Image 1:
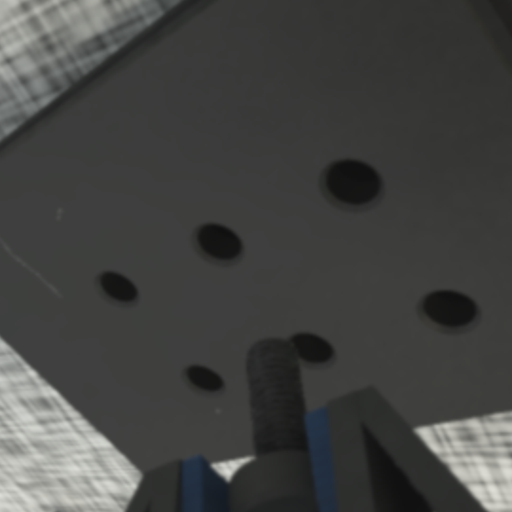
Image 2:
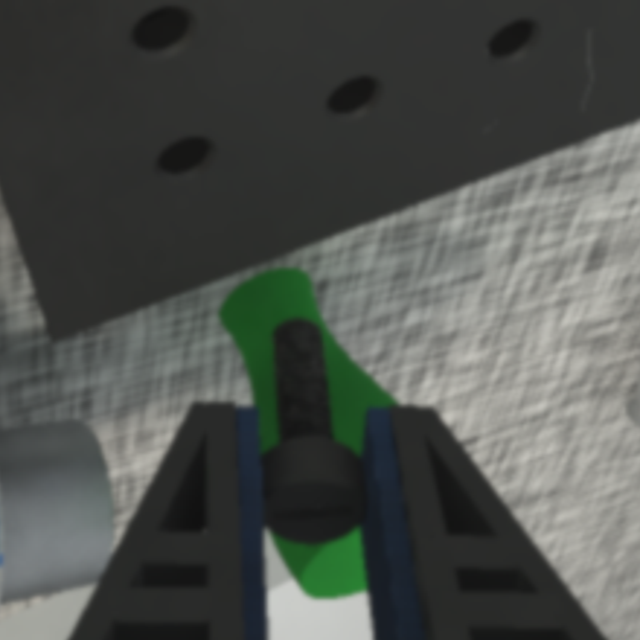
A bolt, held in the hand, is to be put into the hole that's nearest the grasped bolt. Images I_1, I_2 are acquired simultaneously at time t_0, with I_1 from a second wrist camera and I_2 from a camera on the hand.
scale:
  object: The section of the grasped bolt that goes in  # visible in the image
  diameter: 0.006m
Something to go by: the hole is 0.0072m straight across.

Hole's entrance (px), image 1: (351, 186)

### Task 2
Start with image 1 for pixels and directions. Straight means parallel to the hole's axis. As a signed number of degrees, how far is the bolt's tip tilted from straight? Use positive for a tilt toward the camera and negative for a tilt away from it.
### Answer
-8°

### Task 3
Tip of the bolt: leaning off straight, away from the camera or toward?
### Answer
Away
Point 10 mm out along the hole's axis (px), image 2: (211, 218)

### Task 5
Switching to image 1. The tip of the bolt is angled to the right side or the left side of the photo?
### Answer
It is angled to the left side.

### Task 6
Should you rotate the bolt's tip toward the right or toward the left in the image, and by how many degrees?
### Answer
Toward the right, 20°
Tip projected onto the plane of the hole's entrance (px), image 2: (210, 146)
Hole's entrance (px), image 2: (185, 159)
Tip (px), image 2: (297, 334)
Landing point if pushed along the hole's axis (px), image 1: (332, 200)

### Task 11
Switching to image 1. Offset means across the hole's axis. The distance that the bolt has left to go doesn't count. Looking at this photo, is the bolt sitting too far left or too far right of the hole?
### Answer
It's sitting too far left.
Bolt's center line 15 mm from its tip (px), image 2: (307, 450)

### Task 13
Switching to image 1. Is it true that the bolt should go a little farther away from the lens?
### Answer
No
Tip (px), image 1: (271, 354)
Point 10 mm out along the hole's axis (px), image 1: (333, 232)
